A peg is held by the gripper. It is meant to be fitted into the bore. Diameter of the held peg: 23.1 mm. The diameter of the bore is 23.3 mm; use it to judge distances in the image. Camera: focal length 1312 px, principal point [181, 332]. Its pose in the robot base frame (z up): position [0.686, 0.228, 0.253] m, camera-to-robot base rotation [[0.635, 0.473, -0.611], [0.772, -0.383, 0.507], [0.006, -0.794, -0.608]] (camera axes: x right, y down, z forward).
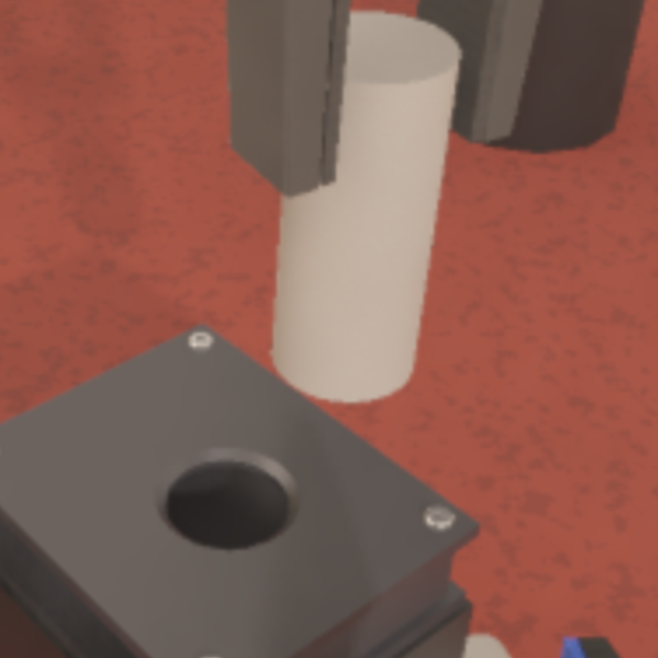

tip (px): [342, 356]
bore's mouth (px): [227, 496]
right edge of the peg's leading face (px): [413, 361]
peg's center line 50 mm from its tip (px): [372, 77]
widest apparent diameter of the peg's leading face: 141 px
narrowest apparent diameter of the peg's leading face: 86 px
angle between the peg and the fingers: 0°
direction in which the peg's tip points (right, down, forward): [-0.01, 0.79, 0.61]
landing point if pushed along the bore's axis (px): [325, 524]
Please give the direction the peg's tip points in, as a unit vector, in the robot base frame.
[0.00, 0.00, -1.00]
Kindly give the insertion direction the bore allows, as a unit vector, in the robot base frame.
[0.00, 0.00, -1.00]
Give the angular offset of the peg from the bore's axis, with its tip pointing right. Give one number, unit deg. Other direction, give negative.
0
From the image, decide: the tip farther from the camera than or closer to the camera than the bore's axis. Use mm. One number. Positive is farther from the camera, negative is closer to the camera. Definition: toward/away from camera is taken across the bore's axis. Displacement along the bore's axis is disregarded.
-5.1
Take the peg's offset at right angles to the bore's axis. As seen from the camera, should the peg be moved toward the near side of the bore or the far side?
far
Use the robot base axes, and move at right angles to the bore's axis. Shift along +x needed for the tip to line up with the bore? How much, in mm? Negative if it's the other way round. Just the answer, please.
-16.6
